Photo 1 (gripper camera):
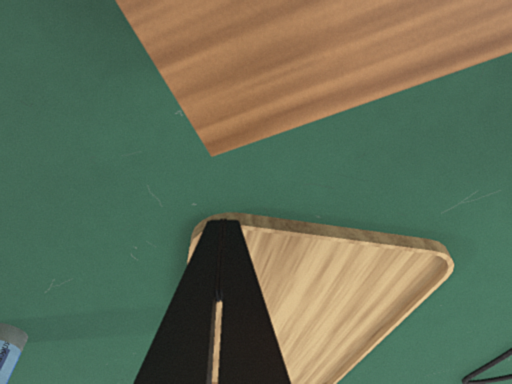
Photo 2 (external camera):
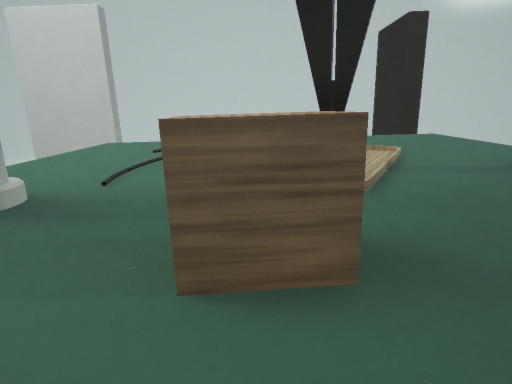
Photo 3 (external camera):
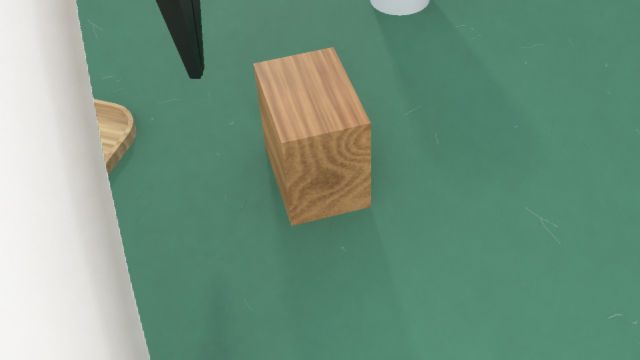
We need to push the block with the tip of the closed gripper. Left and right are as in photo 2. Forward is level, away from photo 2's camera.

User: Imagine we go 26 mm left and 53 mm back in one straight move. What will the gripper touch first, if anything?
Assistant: The block
